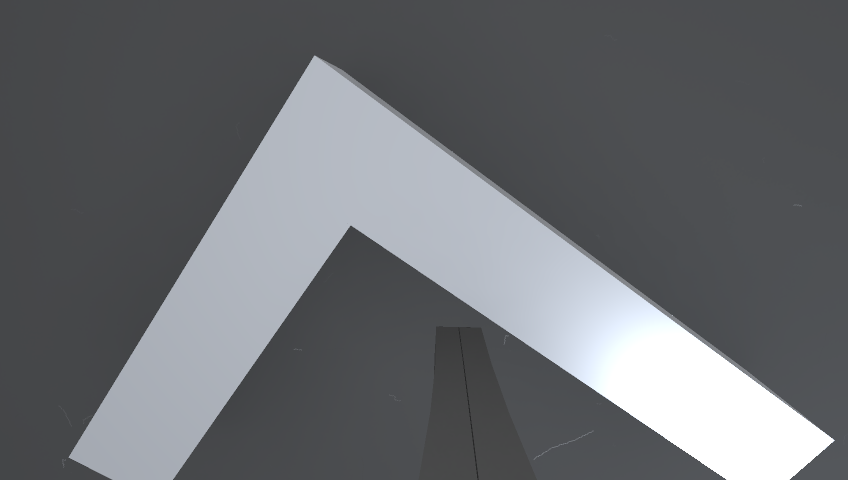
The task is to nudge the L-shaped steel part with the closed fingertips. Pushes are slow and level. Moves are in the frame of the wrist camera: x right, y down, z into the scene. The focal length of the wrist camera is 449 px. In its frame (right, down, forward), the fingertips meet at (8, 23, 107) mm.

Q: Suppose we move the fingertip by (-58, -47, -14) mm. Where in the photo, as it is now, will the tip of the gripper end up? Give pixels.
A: (180, 127)

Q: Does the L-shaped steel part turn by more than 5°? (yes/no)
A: no
